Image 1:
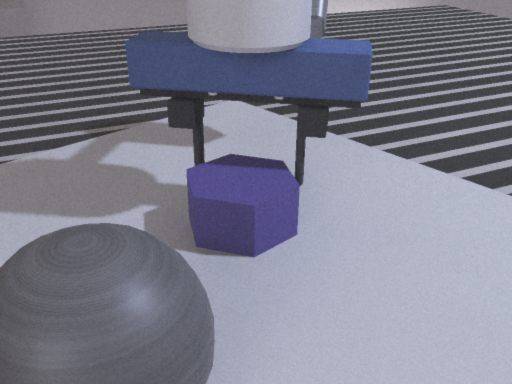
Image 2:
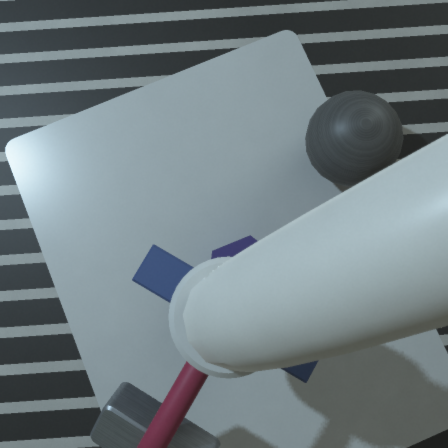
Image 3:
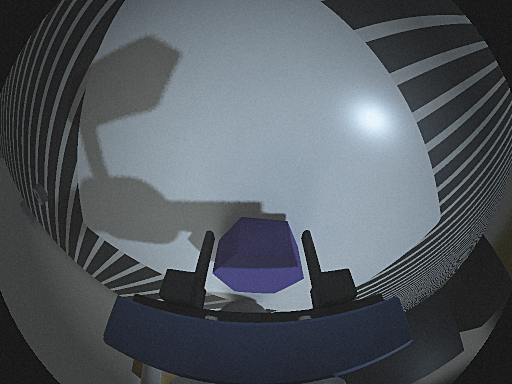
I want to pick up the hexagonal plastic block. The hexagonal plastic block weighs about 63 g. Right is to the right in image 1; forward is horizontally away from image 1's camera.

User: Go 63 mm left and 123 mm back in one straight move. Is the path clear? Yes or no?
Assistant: No
